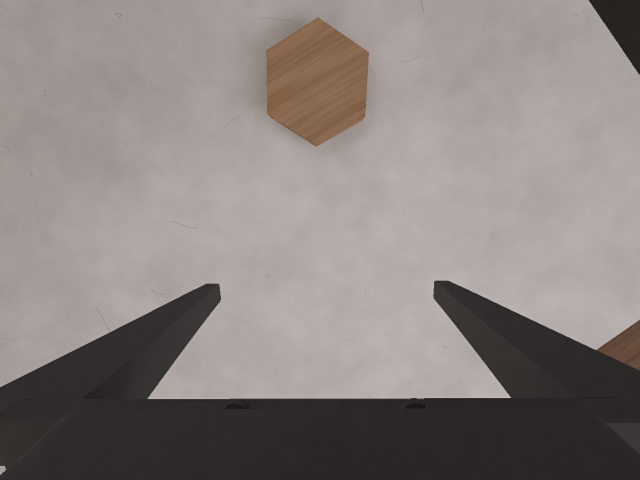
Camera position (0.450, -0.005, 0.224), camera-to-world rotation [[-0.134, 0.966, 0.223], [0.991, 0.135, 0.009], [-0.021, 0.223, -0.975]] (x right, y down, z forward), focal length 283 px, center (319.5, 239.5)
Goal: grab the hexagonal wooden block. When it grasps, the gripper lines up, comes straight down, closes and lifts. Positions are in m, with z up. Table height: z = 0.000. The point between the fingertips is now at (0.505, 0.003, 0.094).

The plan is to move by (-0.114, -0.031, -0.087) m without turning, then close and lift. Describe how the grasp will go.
It's held firmly, and lifts cleanly.

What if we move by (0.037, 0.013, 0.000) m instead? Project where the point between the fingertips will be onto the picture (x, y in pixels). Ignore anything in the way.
(340, 359)

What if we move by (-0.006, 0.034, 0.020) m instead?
(408, 306)

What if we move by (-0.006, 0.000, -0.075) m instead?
(327, 242)
